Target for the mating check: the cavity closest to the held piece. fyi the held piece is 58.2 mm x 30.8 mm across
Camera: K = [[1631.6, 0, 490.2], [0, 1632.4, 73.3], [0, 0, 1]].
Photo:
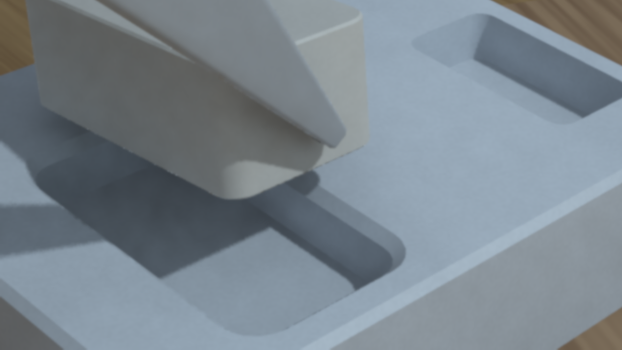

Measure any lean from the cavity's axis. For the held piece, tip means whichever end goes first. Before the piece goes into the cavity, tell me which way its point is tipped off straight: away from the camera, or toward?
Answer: Toward

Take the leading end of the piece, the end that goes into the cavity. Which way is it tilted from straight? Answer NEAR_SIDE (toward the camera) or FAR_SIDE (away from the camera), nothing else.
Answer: NEAR_SIDE

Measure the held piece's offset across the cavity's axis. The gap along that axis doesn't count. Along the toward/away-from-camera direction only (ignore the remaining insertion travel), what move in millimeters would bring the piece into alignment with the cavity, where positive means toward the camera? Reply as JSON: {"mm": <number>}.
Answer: {"mm": 16}

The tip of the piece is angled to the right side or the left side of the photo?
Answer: It is angled to the right side.

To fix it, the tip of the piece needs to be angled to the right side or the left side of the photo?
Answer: It needs to be angled to the left side.

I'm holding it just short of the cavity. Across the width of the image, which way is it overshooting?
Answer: To the left.

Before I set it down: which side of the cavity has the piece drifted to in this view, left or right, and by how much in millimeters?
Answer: Left, 2 millimeters

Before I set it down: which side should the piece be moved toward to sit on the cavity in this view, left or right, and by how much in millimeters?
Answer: Right, 2 millimeters
